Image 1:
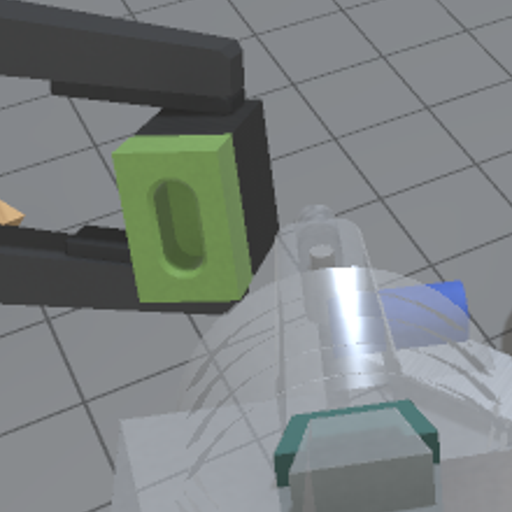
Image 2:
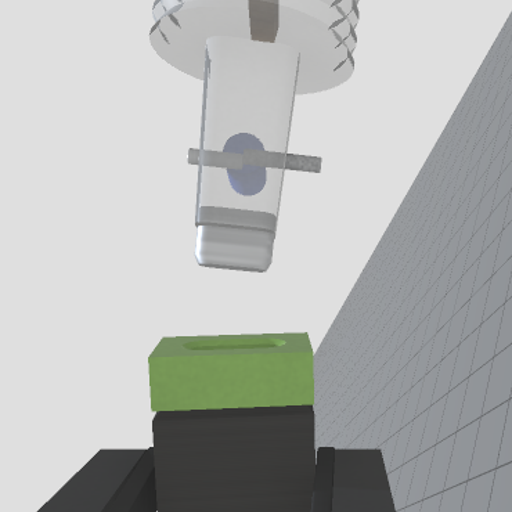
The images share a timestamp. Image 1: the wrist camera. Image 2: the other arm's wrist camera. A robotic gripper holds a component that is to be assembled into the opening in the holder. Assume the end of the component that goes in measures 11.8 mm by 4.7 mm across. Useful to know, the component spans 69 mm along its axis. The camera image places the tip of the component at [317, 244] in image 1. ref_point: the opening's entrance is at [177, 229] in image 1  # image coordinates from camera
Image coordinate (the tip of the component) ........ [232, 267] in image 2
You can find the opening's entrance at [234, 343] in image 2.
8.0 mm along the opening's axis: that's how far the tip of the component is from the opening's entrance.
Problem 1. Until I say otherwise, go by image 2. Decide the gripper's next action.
Tilt the component's rear end 8° left and 14° to the near side, pivoting on its tip. Move the component 19.0 mm to the near side. Then guide it straight in.
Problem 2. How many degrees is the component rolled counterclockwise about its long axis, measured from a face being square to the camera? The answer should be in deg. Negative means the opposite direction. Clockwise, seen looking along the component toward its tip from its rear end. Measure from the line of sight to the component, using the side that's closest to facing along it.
-4
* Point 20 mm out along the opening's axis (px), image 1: [121, 297]
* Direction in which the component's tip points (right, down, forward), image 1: [-0.24, -0.50, 0.83]
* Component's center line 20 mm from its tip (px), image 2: [245, 141]
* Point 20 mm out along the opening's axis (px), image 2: [227, 187]
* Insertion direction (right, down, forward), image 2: [0.01, 0.99, 0.17]
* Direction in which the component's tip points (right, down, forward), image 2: [-0.09, 0.99, -0.09]
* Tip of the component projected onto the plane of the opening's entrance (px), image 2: [234, 319]
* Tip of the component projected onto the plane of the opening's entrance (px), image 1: [330, 219]
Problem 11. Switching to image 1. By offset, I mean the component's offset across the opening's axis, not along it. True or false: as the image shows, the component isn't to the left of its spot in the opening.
True
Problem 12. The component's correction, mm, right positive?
-18.9 mm
